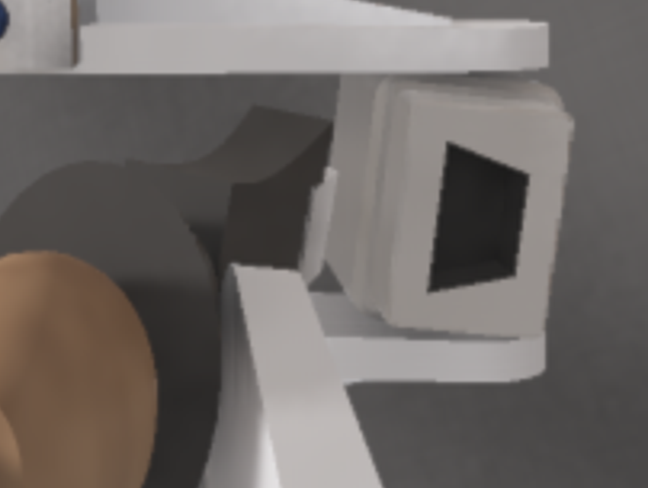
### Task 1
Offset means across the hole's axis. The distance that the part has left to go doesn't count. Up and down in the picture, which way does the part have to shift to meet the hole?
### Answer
Down

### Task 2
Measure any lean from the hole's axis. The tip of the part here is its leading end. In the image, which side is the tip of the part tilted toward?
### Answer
Right

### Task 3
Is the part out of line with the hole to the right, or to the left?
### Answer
left

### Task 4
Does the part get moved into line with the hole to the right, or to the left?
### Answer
right

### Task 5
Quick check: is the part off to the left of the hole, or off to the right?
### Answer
It's off to the left.

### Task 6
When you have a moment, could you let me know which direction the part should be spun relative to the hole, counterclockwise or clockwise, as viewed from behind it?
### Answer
Counterclockwise

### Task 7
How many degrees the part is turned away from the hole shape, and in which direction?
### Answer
3° clockwise
